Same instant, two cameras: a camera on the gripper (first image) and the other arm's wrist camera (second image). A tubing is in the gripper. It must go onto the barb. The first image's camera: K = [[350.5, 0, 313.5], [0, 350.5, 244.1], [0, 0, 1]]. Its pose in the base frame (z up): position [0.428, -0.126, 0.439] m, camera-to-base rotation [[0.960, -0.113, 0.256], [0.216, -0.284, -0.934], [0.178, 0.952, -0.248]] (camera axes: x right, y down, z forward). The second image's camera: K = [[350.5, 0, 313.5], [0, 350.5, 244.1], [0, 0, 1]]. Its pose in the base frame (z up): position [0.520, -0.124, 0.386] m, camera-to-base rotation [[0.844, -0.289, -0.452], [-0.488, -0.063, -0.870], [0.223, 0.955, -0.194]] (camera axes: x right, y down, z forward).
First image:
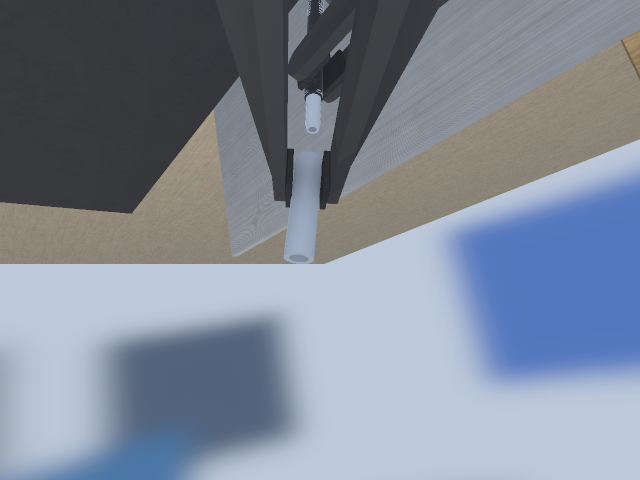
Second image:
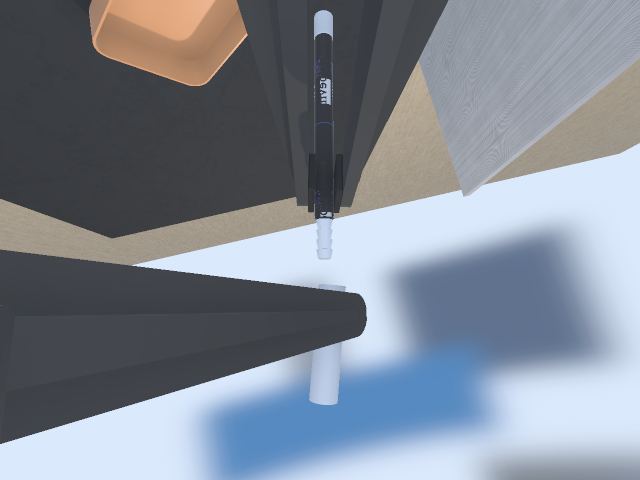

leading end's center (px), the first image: (309, 159)
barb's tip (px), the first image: (312, 129)
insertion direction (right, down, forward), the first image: [0.02, -0.93, 0.36]
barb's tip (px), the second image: (324, 258)
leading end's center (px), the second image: (332, 285)
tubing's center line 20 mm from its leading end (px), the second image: (327, 342)
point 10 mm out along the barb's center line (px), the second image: (324, 287)
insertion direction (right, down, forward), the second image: [0.00, -0.99, 0.15]
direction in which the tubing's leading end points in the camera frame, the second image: [0.08, -0.98, 0.15]
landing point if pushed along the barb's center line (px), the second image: (332, 260)
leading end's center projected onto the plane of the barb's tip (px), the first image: (309, 139)
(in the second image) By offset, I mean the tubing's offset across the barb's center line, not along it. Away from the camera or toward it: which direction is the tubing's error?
Away from the camera.
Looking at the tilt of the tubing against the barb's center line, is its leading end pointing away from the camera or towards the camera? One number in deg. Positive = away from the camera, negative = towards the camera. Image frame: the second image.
0
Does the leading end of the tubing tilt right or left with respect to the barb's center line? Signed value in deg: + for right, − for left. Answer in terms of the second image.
5
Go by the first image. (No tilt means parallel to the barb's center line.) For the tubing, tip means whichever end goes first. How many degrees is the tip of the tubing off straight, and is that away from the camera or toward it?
3°, away from the camera
